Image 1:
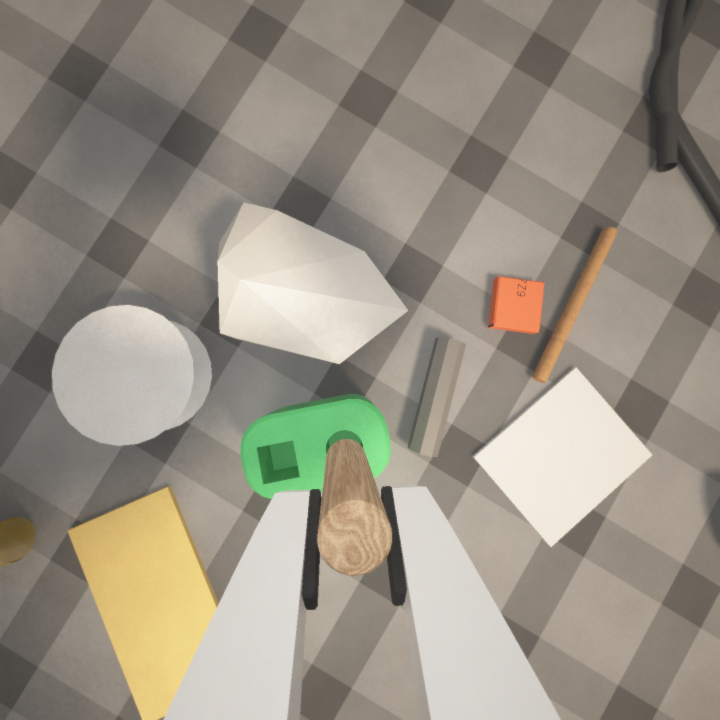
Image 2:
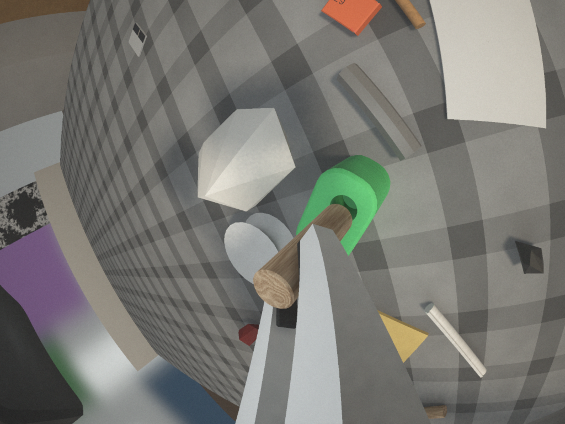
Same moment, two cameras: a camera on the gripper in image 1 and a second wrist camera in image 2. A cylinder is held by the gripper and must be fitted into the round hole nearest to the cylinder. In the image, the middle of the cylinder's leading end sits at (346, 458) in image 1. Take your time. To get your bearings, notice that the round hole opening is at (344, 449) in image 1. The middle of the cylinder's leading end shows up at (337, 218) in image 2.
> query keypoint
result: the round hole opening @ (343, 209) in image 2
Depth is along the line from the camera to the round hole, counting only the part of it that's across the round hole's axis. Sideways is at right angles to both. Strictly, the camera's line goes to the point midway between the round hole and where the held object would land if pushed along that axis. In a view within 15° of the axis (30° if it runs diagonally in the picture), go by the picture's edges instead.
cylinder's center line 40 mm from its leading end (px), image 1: (353, 521)
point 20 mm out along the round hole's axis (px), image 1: (343, 466)
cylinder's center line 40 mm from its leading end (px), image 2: (284, 277)
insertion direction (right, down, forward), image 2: [0.56, -0.39, 0.73]
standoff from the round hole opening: 8.7 mm
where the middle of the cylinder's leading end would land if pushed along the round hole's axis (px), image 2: (345, 209)
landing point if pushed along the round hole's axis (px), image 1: (346, 451)

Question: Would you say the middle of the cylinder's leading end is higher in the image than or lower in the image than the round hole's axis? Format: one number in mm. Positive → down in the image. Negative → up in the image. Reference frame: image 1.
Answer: 1.0

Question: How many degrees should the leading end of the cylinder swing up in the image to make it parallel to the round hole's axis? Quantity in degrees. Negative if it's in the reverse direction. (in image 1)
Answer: -1

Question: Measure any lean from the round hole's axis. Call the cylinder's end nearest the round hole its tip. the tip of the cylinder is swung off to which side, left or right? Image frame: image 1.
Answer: left

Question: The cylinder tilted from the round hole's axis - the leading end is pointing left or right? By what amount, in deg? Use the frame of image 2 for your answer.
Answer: left, 1°
